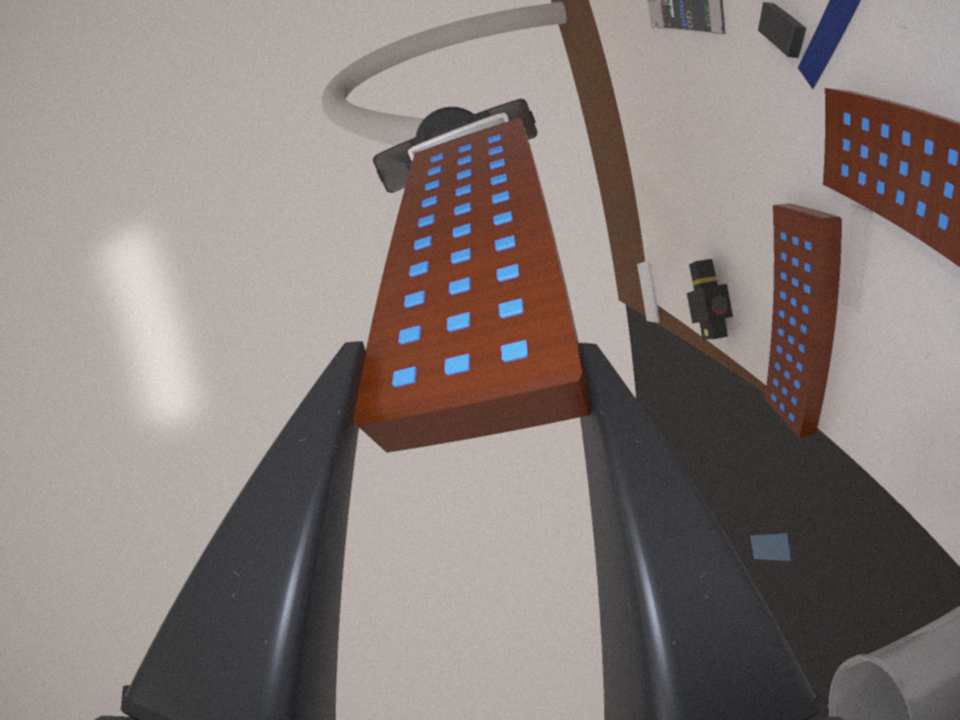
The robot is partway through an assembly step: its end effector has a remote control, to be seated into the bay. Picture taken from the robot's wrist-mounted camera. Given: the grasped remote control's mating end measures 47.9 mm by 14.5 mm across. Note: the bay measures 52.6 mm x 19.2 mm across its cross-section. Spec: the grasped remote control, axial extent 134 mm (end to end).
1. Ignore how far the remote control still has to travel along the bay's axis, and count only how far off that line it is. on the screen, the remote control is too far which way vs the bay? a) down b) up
b

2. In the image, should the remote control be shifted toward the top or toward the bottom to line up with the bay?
Toward the bottom

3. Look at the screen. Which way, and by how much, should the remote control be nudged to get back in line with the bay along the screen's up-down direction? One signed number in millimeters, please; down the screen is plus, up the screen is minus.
+4 mm

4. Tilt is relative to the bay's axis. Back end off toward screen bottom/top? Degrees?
Toward screen bottom, 20°

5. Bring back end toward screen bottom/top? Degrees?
Toward screen top, 20°

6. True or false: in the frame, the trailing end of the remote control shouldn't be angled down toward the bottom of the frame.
True

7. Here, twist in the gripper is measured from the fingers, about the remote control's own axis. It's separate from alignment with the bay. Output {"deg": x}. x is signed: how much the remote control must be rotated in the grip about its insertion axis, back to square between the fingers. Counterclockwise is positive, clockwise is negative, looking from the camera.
{"deg": -21}

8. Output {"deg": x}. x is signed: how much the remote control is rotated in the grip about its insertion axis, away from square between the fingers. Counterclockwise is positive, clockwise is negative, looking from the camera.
{"deg": 21}

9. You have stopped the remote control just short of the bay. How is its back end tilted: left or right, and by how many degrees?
Left, 4°

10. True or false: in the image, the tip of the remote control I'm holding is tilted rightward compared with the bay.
True

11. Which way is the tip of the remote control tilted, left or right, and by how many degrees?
Right, 4 degrees
